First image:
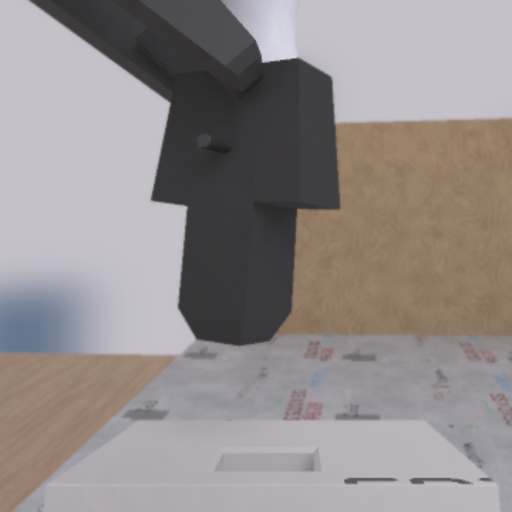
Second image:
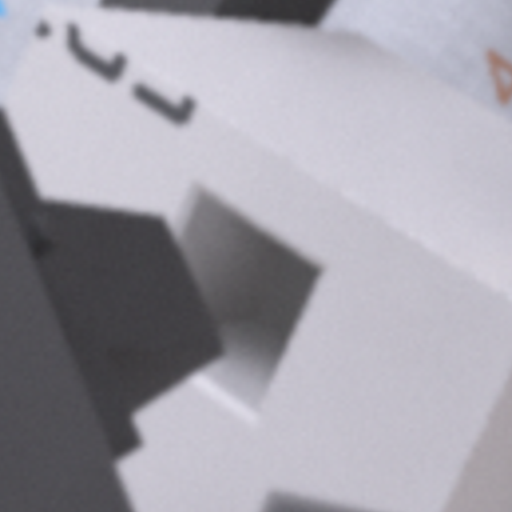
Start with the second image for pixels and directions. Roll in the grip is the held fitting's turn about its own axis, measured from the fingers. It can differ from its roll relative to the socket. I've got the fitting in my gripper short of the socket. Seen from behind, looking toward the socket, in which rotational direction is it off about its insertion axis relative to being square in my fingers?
Clockwise
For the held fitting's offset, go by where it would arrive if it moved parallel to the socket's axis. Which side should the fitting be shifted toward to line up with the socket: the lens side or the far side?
the far side
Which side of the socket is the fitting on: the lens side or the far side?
the lens side
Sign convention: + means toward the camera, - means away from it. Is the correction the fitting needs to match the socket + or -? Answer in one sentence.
The correction is -.
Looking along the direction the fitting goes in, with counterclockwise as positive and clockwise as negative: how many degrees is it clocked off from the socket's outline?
-31°
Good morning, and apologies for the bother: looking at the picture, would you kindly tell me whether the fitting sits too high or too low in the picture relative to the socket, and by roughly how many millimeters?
Too low, by 1.3 mm
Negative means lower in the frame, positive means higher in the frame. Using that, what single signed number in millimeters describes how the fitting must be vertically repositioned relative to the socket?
+1.3 mm
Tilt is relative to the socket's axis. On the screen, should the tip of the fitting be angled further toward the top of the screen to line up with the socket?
Yes
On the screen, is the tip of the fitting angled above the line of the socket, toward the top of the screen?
No
